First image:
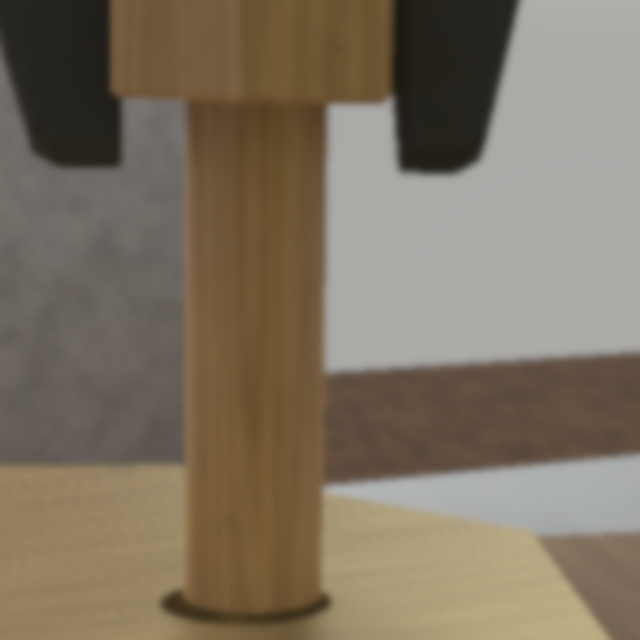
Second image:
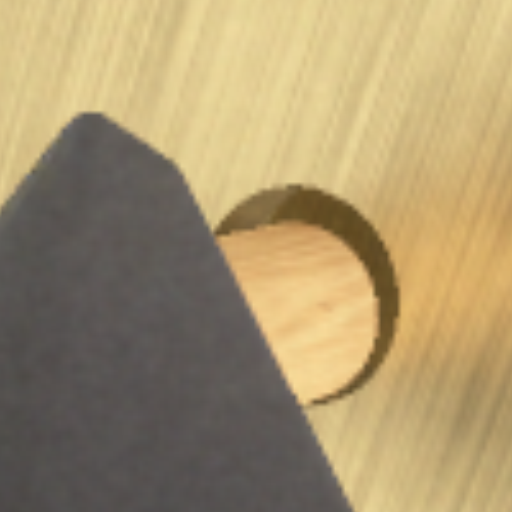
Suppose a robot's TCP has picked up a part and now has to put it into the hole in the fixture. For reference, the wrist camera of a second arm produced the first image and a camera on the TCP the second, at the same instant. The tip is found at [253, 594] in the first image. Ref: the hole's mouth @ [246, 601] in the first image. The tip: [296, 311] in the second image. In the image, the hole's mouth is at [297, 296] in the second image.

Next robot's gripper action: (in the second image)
It's lined up and straight, so push it straight in.
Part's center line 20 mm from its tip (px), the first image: [255, 352]
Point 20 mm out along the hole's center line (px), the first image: [248, 358]
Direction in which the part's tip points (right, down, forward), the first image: [-0.03, 0.99, 0.15]
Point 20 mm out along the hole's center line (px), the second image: [130, 345]
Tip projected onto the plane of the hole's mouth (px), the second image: [299, 310]
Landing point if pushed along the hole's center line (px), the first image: [253, 599]
